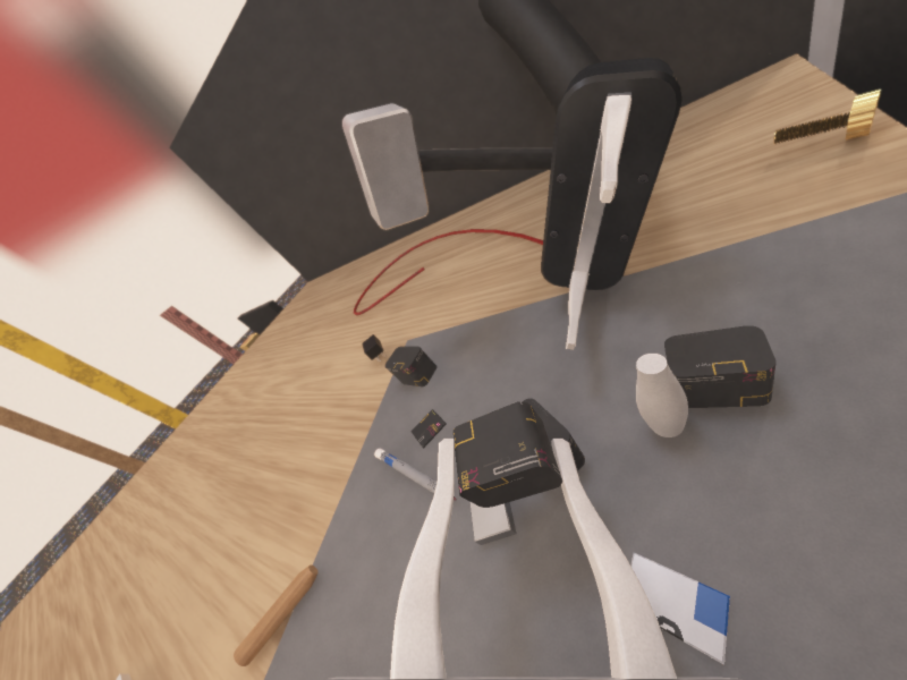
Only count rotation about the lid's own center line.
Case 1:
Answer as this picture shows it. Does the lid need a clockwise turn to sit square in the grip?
Yes
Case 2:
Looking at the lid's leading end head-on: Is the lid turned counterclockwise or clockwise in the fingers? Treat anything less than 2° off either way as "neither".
Clockwise
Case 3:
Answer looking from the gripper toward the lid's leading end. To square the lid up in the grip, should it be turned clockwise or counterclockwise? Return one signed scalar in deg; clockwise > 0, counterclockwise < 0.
31
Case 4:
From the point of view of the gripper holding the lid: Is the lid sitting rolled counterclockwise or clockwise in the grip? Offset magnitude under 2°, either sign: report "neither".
Counterclockwise
